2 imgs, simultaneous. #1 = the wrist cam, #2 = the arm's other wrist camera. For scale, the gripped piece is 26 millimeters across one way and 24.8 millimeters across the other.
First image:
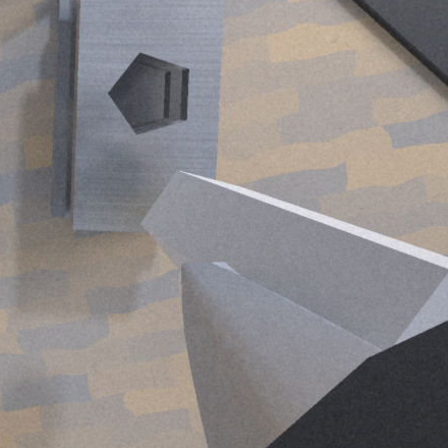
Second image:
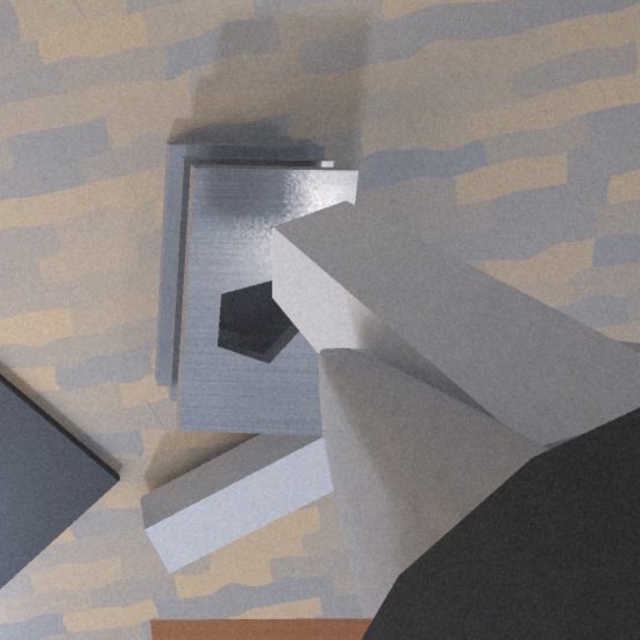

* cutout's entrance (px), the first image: (151, 94)
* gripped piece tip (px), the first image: (196, 221)
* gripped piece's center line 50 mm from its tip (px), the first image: (323, 292)
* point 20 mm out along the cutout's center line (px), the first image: (173, 93)
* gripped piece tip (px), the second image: (324, 259)
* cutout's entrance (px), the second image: (258, 321)
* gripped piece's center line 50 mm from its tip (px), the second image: (464, 373)
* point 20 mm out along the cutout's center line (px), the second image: (280, 353)
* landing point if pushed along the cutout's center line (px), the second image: (268, 215)
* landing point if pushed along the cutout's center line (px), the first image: (147, 192)

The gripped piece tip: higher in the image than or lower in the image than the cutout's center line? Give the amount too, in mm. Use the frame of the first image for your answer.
lower, 31 mm

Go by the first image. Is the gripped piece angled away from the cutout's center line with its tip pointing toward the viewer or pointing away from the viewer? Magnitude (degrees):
0°

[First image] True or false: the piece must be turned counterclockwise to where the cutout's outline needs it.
False

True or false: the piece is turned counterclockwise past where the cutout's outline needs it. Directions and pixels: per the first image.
True

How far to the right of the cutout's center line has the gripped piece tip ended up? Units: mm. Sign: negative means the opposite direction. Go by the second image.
0
